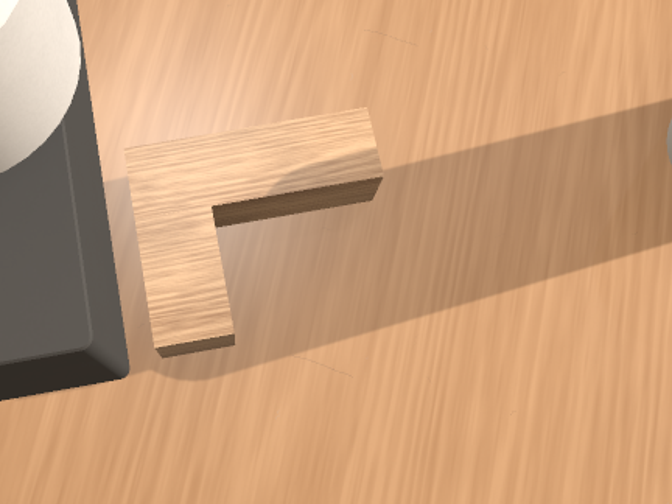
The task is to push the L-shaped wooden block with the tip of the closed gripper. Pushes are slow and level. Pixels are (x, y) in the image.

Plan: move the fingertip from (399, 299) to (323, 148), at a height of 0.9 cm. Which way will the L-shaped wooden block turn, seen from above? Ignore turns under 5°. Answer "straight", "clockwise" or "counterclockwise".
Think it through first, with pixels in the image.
In the image, it goes mostly up.
The center of mass is at (230, 211).
The push's line passes right of the center of mass.
Pushing up, right of the center of mass, turns it counterclockwise.
Answer: counterclockwise
